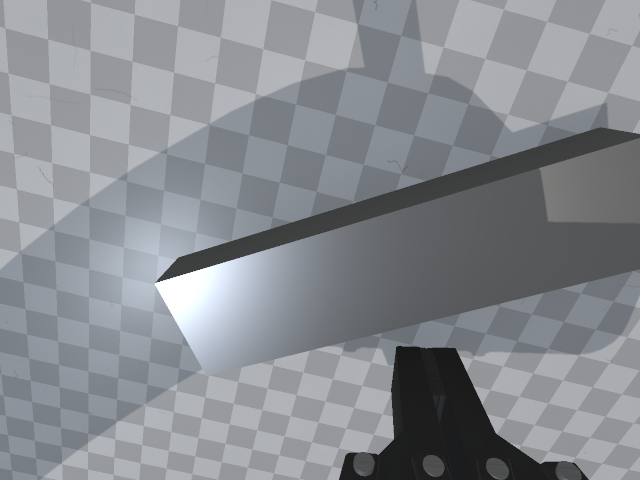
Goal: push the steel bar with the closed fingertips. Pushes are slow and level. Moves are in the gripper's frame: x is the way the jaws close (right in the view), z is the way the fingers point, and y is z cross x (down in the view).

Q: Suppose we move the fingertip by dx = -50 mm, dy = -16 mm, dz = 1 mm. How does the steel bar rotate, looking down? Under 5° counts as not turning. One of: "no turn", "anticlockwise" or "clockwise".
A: clockwise

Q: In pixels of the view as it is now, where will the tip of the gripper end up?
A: [266, 324]
